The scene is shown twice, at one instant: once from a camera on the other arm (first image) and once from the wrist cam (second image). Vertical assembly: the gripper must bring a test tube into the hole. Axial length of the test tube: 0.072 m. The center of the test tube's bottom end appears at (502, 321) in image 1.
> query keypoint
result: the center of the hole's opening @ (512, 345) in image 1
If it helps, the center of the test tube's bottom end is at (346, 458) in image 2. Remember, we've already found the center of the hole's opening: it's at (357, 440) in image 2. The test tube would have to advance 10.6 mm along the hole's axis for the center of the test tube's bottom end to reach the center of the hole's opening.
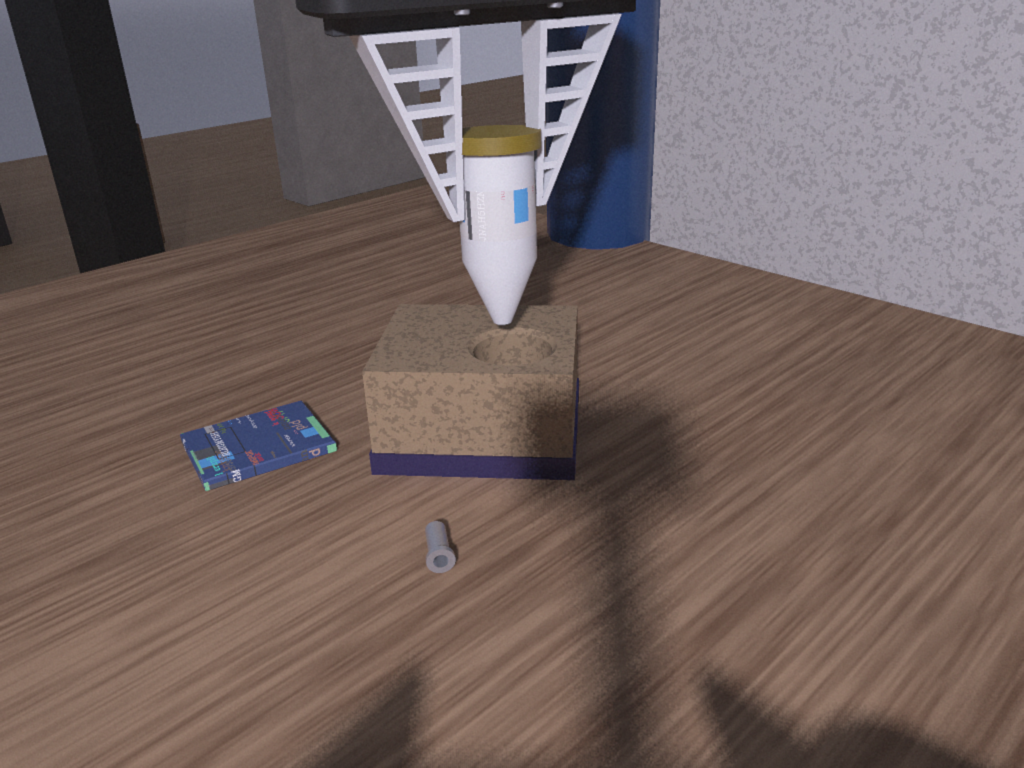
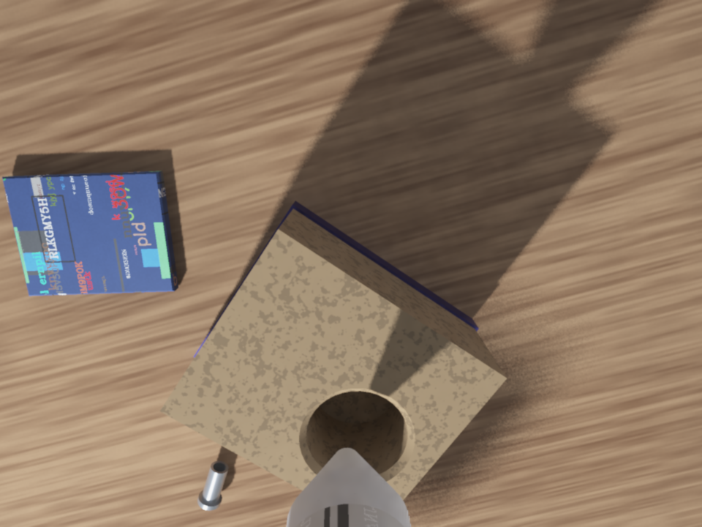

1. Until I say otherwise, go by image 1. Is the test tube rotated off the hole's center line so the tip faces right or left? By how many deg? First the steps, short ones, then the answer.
Tip at (502, 321)
50 mm back along its center line: (496, 193)
If it were straight, that would be at (498, 195)
The difference has a component of 1.5 px left
At about 2.73 px/mm, that's 1.5 / 2.73 = 0.5 mm
Its back end leans asin(0.5 / 50) = 1° that way, so its tip points right
Answer: right, 1 degree
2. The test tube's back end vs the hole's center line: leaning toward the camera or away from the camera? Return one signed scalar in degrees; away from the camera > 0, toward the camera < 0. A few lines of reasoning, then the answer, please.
If it were straight, the test tube would be seen about 67° from end-on
It's seen about 70° from end-on
Its back end leans 70 - 67 = 3° away from the camera, so its tip points toward the camera
Answer: 3
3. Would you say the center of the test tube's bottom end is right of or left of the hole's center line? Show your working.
Tip at (502, 321), hole at (512, 345)
Gap along the axis ≈ 10.6 mm
Pushed straight in, it lands at (503, 345)
Its miss has a component of 8.9 px left
Scale that way ≈ 2.52 px/mm
Offset = 8.9 / 2.52 = 3.5 mm
Answer: left
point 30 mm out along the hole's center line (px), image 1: (510, 274)
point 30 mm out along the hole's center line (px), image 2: (359, 517)
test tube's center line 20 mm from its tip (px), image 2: (347, 509)
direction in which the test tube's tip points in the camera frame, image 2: [-0.02, -0.21, 0.98]
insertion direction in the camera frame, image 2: [-0.01, -0.27, 0.96]
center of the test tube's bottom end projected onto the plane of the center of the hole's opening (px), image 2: (346, 435)
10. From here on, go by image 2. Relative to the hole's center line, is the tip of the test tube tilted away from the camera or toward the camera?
away
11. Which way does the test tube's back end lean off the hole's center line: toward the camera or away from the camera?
toward
